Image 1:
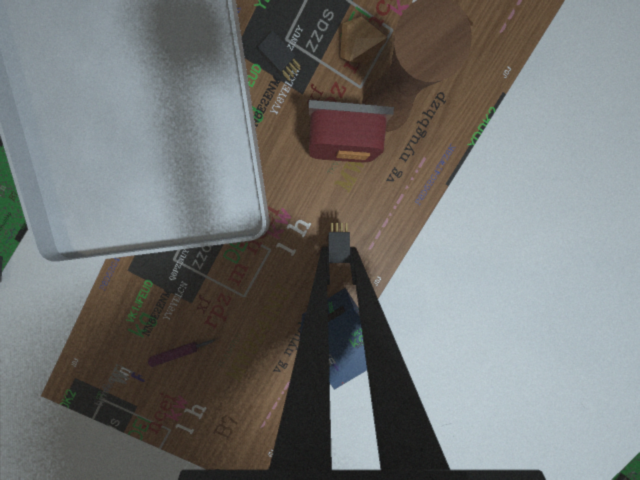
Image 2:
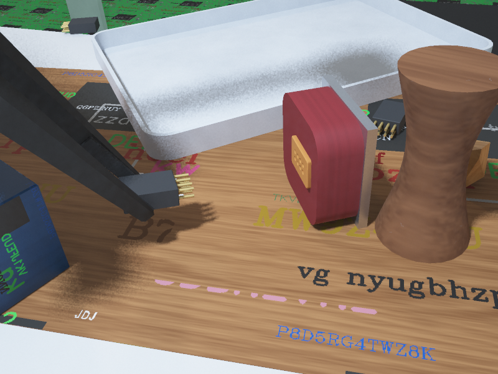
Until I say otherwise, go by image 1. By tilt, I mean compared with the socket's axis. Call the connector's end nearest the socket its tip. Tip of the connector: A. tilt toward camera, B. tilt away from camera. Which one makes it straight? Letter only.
A

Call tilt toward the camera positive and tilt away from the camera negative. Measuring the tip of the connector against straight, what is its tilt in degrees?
-5°

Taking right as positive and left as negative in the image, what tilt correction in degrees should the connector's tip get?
4°

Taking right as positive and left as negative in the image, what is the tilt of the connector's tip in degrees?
-4°

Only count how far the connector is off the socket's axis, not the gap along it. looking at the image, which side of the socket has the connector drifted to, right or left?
left

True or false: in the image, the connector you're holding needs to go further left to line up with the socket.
False

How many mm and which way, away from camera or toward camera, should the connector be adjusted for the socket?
5 mm toward the camera.

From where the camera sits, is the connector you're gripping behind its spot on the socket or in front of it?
Behind

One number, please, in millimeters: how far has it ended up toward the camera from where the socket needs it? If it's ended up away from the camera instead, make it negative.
-5 mm
